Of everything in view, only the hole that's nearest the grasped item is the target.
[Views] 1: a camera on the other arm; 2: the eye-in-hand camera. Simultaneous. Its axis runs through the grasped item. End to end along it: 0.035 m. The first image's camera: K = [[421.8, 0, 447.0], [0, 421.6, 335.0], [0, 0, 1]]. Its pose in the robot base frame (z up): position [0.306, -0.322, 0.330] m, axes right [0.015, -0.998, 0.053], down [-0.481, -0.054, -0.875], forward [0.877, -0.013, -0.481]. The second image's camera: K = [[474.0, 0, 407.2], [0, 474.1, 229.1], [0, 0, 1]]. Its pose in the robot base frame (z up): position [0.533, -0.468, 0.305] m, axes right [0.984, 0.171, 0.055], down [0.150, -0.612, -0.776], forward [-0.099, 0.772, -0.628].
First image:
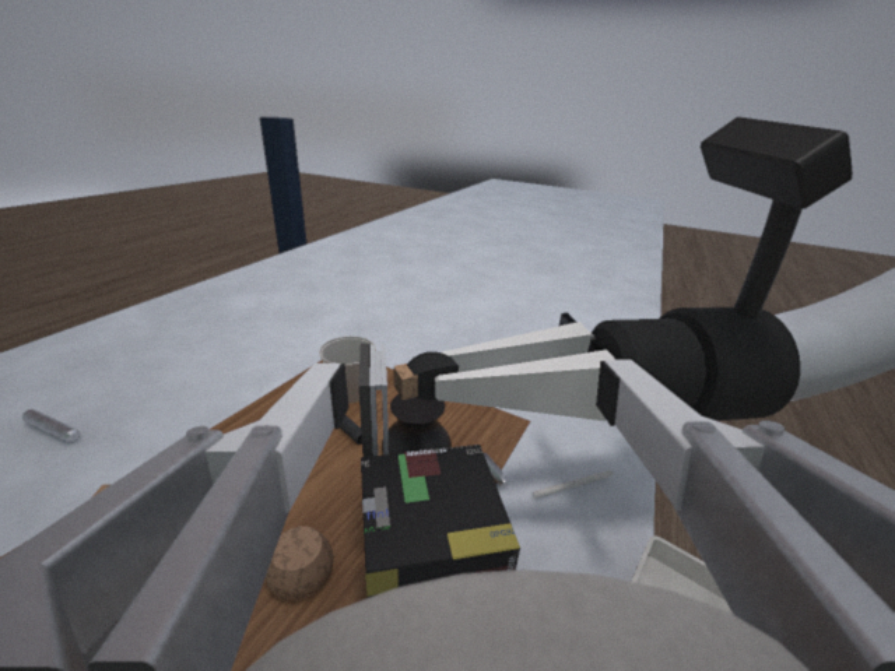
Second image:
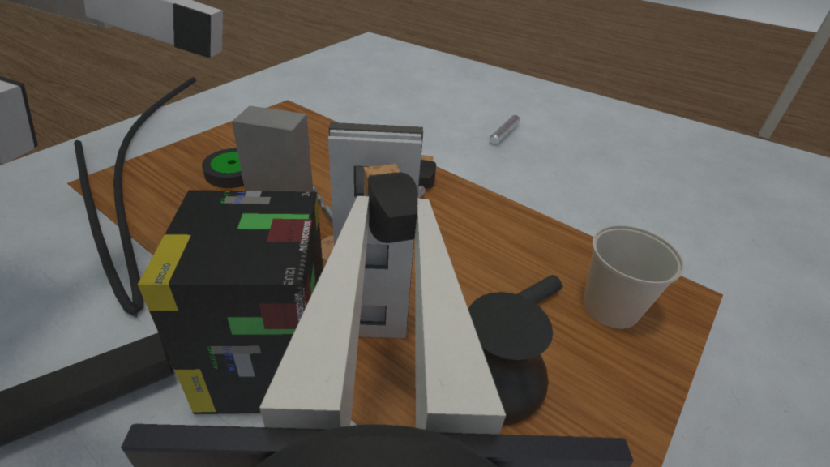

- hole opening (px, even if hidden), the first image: (386, 396)
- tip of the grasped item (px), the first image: (397, 383)
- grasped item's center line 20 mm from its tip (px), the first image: (430, 375)
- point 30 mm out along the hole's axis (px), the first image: (440, 393)
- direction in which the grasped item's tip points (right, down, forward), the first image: [-0.90, 0.17, -0.41]
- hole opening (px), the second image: (372, 182)
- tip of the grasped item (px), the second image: (379, 178)
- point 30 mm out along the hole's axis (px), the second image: (368, 223)
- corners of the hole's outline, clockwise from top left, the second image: (355, 167), (390, 168), (389, 197), (355, 196)
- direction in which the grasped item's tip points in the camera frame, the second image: [-0.29, -0.62, 0.73]
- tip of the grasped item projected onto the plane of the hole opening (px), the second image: (379, 170)
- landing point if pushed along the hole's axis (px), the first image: (386, 383)

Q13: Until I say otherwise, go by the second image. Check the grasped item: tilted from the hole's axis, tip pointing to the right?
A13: no

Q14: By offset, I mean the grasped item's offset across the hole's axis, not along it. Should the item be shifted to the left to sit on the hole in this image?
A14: Yes

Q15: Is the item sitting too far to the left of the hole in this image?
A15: No

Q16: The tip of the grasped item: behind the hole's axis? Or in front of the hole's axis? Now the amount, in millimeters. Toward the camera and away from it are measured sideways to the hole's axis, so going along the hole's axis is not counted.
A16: 6.6 mm in front

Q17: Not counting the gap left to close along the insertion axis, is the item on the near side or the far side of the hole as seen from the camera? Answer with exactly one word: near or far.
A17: near

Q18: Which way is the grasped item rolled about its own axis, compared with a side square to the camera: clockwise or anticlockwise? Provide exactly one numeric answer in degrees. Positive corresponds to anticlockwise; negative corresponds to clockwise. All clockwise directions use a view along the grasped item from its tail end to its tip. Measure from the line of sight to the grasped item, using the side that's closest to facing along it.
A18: -21
